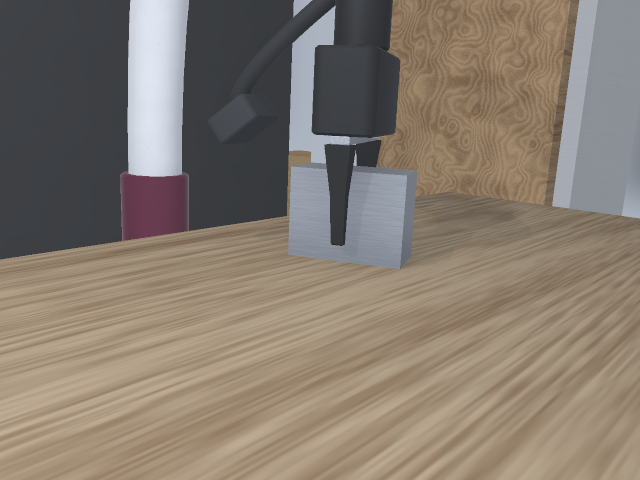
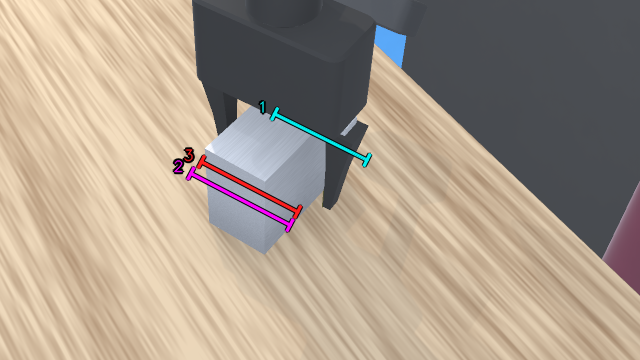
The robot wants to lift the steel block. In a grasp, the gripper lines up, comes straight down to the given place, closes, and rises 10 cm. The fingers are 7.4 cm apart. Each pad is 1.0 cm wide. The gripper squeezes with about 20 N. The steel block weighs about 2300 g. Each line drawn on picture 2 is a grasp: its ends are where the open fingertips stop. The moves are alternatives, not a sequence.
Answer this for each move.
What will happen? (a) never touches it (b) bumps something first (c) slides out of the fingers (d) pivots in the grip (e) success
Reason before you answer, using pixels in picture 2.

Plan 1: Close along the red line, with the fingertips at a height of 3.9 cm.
Open fingertips: (201, 161) and (297, 211)
Way in: clear.
The fingers overlap it by 3.2 cm from their tips.
Width at the pads: 4.5 cm
Once gripped, the pads press on it head-on.
Weight: about 2300 g
Center of mass: (278, 160), 3.2 cm horizontally from the middle of where it's gripped
That's more twist than the pads can resist.
Answer: d

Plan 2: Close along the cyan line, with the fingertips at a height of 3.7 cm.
Open fingertips: (274, 113) and (366, 160)
Way in: clear.
The fingers overlap it by 3.4 cm from their tips.
Width at the pads: 4.6 cm
Once gripped, the pads press on it about 5° from head-on.
Weight: about 2300 g
Center of mass: (278, 160), 3.3 cm horizontally from the middle of where it's gripped
That's more twist than the pads can resist.
Answer: d
